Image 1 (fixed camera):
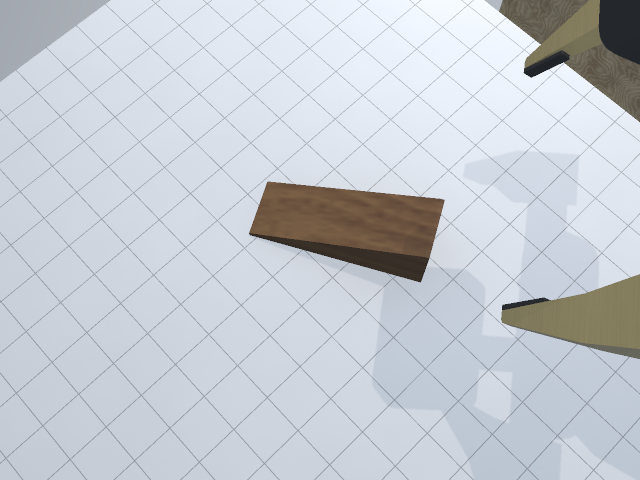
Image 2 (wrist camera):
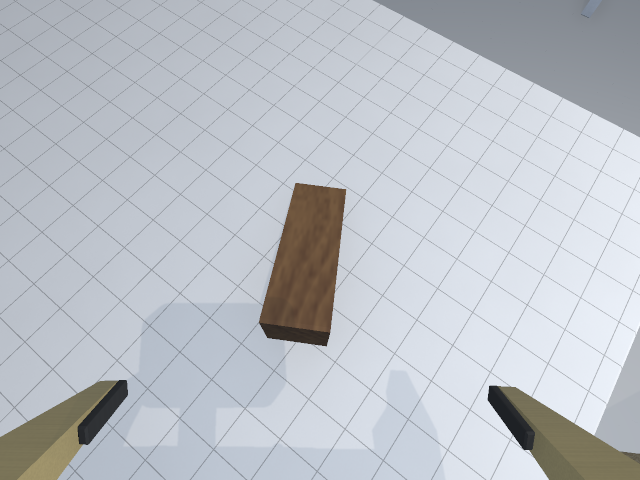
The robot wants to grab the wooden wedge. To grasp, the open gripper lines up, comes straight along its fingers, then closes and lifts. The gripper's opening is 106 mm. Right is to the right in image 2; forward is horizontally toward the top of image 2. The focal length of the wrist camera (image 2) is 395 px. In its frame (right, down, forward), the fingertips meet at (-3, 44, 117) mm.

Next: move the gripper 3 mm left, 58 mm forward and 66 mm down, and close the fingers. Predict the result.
It's held firmly, and lifts cleanly.
